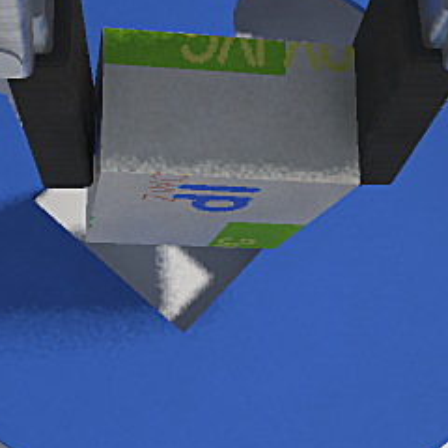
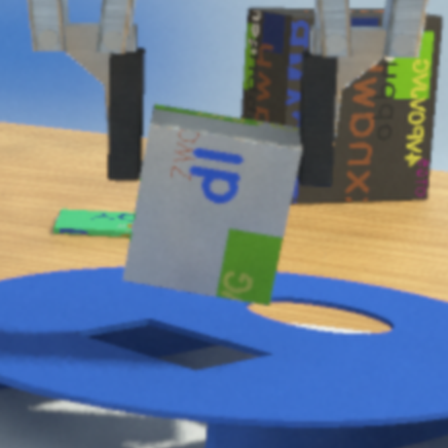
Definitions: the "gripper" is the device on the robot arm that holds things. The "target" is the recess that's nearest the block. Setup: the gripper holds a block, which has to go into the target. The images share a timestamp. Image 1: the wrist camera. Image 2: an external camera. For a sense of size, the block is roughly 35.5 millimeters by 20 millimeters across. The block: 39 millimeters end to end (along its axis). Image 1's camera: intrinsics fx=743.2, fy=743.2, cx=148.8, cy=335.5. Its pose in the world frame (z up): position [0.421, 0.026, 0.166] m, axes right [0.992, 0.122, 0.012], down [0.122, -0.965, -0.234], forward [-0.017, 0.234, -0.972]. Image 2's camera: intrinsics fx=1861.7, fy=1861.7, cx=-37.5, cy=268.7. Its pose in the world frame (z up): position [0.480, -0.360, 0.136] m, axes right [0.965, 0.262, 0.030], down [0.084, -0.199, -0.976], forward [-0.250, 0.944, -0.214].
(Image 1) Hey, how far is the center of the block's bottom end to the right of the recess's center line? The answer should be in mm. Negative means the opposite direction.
6
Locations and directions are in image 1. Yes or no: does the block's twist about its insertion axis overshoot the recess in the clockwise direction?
No
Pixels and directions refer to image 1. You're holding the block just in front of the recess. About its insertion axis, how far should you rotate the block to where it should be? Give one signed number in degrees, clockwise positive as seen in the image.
+42.9°
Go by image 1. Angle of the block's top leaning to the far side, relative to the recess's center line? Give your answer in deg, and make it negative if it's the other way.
-6.5
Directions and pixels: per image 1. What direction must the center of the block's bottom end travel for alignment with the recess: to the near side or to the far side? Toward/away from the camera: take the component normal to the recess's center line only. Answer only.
Far side
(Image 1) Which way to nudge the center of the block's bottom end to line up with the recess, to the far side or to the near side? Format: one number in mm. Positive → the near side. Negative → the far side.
-1
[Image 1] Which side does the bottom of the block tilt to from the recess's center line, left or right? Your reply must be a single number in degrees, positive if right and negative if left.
-7.6
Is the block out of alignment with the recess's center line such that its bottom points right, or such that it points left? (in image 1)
Left
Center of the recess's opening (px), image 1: [151, 218]
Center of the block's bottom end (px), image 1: [181, 193]
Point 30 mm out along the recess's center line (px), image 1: [153, 150]
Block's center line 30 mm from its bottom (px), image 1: [217, 132]
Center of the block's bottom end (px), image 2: [196, 279]
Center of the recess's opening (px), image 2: [171, 343]
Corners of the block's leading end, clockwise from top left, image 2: [127, 254], [269, 279], [269, 306], [122, 280]
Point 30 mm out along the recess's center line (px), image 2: [177, 224]
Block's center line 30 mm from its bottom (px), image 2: [219, 163]
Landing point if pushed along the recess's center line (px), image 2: [193, 346]
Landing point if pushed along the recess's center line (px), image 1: [177, 227]
